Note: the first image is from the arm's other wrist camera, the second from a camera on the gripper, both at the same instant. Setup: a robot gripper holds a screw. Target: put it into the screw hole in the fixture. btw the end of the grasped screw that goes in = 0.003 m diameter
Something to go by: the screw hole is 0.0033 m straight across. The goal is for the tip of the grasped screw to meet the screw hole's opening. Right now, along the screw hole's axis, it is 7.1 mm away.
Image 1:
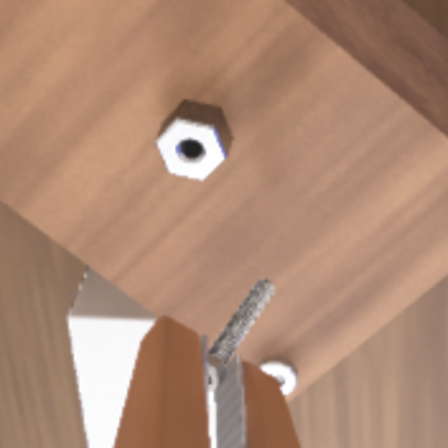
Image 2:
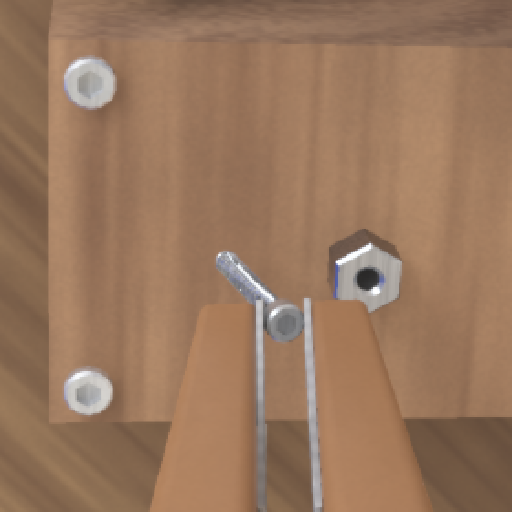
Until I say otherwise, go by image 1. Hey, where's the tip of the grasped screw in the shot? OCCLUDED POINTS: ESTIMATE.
(265,286)

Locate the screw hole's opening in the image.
(190,151)

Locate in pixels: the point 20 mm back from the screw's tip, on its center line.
(214,361)

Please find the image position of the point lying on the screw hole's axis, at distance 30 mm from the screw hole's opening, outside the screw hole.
(149,272)

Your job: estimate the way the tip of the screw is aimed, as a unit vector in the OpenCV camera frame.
[0.37, -0.44, 0.82]

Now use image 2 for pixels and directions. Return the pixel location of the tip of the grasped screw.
(225,261)

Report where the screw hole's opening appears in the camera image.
(368,281)

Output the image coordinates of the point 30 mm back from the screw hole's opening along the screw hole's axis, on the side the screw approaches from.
(410,382)

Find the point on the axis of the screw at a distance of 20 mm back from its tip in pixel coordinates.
(275,312)

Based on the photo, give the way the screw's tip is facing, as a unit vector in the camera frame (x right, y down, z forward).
[-0.32, -0.23, 0.92]

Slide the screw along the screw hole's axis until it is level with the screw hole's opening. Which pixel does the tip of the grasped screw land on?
(221,240)

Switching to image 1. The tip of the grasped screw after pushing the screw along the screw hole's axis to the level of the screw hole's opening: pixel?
(271,259)

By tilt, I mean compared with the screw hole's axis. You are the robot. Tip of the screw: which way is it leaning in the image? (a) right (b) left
a

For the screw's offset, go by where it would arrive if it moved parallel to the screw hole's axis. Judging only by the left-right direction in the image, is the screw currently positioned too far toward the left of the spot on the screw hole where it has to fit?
No

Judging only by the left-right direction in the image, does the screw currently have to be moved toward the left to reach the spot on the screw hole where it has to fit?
Yes

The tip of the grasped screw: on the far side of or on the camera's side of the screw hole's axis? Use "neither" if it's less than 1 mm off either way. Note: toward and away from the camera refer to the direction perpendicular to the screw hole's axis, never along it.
far side

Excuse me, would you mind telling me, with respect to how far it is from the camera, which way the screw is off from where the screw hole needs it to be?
Too far from the camera

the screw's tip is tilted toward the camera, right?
no

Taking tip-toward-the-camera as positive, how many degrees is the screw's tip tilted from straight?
-1.5 degrees
